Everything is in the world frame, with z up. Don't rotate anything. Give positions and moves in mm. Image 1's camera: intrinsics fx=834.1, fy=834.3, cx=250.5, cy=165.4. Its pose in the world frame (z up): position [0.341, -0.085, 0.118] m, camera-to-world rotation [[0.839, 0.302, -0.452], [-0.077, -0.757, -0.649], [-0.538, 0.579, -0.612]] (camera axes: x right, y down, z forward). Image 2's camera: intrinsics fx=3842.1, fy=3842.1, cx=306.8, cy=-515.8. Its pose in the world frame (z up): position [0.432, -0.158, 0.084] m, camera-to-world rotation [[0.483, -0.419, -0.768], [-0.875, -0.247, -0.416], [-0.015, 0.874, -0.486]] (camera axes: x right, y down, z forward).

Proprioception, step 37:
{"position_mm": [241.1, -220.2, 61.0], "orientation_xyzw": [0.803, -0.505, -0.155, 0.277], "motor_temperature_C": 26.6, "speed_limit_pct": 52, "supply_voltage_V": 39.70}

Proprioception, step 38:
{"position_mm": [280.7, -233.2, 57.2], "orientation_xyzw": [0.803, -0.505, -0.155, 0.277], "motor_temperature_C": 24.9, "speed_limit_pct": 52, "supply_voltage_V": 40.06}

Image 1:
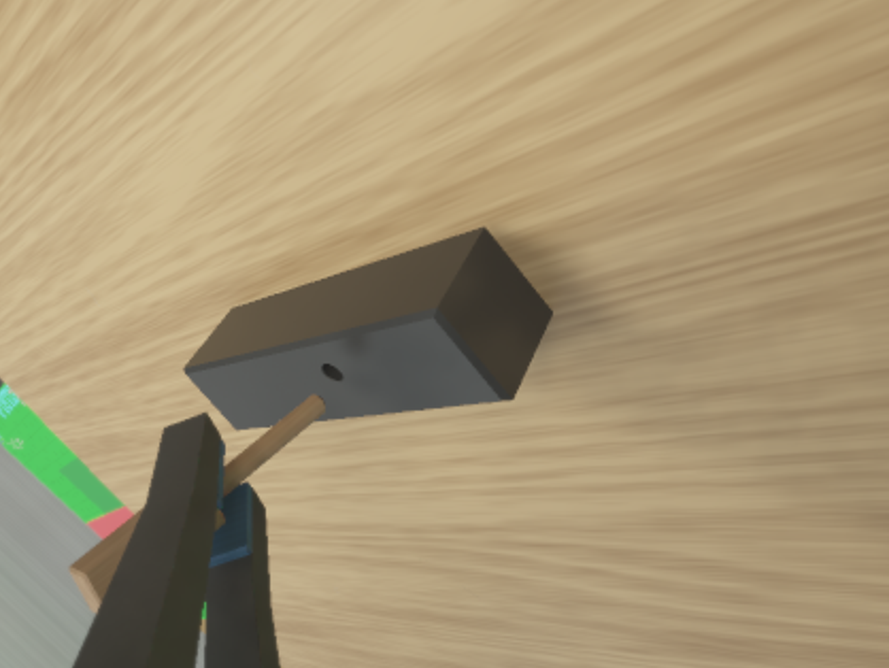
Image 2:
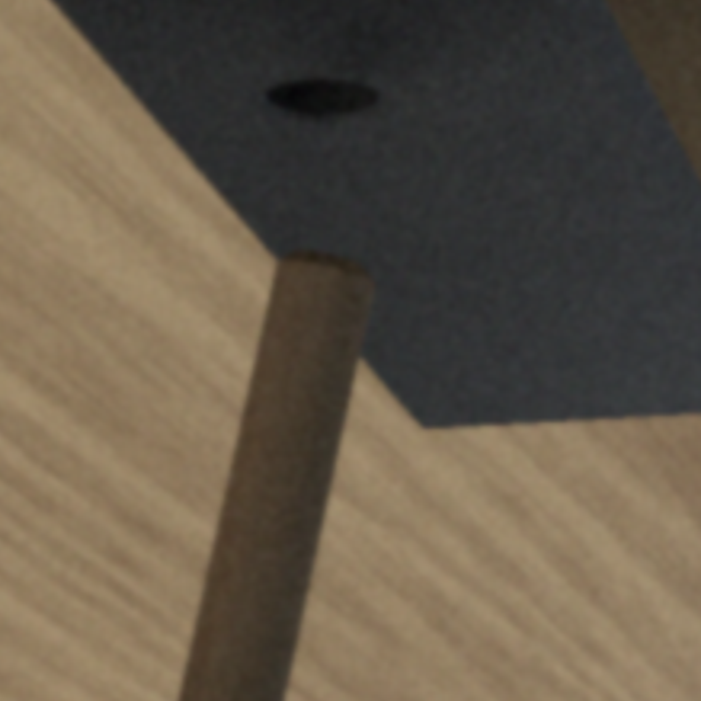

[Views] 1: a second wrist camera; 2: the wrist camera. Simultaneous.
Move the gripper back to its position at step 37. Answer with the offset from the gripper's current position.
[-39.6, 13.0, 3.8]

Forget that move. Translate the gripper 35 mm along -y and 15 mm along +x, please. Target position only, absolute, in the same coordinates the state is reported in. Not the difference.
[295.7, -268.2, 57.2]
